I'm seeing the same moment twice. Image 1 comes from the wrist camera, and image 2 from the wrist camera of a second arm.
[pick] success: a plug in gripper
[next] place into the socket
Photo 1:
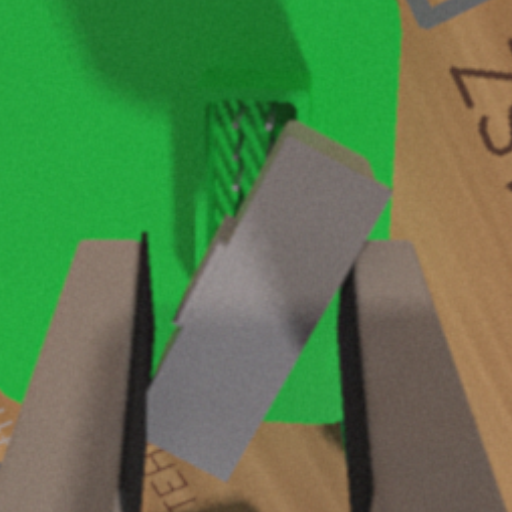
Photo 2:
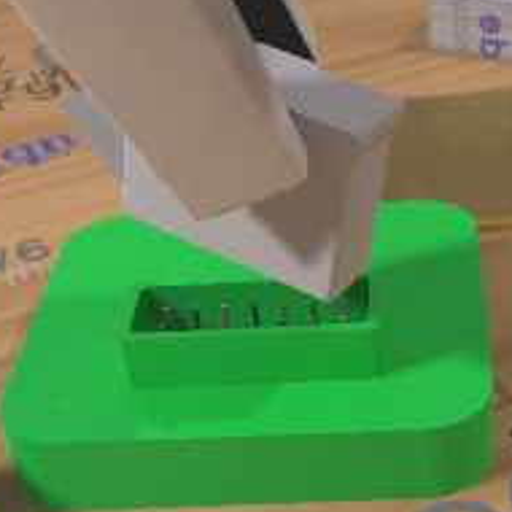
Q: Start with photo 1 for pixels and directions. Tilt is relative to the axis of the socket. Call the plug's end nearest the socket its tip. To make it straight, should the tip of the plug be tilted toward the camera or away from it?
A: The tip should be tilted 12° toward the camera.
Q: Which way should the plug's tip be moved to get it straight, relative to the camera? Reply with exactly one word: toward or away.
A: toward
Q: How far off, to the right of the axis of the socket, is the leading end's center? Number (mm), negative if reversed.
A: 2.6
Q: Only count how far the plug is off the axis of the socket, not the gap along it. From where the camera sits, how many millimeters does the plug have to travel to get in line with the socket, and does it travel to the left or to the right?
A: 2.6 mm, to the left
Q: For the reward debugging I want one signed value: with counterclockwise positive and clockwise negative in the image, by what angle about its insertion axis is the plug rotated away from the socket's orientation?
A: -27°
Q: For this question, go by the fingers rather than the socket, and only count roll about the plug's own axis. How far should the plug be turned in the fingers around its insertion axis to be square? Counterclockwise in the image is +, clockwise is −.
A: 28°
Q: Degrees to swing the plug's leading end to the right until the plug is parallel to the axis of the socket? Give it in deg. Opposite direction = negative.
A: 0
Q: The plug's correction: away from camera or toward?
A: Away from the camera.
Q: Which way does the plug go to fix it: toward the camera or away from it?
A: Away from the camera, 1.3 mm.
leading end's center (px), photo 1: (265, 258)
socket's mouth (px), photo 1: (250, 223)
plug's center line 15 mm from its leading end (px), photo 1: (260, 290)
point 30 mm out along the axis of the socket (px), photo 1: (225, 334)
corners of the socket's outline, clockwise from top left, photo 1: (205, 99), (297, 101), (292, 337), (208, 333)
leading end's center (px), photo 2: (244, 239)
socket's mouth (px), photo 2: (251, 304)
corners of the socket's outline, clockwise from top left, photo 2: (141, 287), (369, 276), (368, 322), (127, 333)
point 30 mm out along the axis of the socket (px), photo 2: (223, 107)
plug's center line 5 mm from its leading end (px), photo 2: (247, 207)
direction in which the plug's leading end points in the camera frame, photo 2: [-0.13, 0.78, 0.61]
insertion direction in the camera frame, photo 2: [0.07, 0.81, 0.58]
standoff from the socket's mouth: 12.3 mm
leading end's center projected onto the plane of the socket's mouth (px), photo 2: (255, 315)
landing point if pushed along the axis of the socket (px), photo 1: (272, 218)
